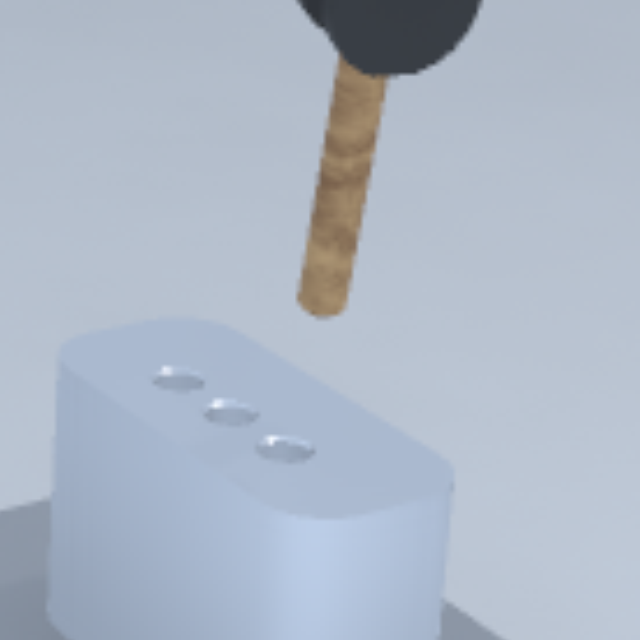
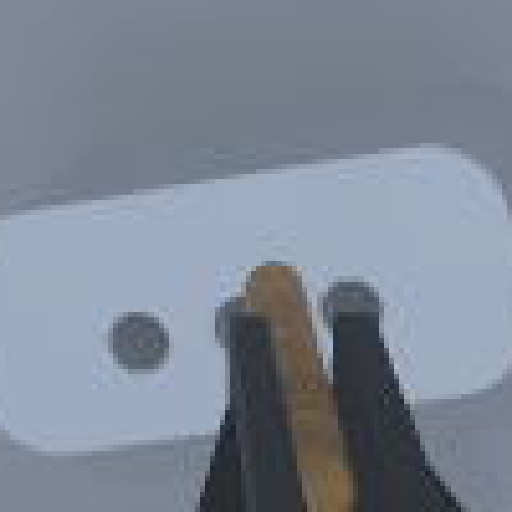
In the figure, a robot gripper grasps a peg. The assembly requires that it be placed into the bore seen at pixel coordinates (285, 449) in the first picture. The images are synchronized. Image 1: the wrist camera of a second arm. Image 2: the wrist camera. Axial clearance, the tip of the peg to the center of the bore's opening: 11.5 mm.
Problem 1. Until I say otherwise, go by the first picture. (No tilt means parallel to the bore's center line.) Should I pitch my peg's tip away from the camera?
No.
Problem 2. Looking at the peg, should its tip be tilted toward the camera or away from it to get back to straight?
toward
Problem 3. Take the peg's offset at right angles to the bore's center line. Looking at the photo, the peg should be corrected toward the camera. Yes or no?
Yes
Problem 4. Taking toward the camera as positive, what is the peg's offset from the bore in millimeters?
-5 mm
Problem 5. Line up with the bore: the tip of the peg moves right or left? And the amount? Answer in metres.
left, 0.002 m
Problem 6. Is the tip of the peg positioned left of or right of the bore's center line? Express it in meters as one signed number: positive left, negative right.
-0.002
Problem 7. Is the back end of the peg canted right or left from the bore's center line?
right
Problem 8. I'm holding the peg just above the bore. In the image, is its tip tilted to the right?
No
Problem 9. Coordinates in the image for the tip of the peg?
(320, 307)
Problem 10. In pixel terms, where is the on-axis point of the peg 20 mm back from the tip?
(355, 114)
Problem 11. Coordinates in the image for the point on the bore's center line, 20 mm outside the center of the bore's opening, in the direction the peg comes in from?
(300, 237)
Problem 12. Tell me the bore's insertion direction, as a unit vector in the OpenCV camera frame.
[-0.06, 0.95, 0.31]
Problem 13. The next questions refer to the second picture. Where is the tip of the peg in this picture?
(273, 289)
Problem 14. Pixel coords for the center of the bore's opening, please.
(350, 311)
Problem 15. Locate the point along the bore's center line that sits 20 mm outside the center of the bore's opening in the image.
(307, 382)
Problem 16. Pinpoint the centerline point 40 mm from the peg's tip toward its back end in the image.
(312, 470)
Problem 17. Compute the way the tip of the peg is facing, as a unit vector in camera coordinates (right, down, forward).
[-0.05, -0.24, 0.97]
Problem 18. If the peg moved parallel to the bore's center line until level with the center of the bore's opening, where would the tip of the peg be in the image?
(300, 252)
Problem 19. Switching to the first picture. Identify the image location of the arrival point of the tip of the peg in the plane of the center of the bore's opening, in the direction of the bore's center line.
(311, 425)
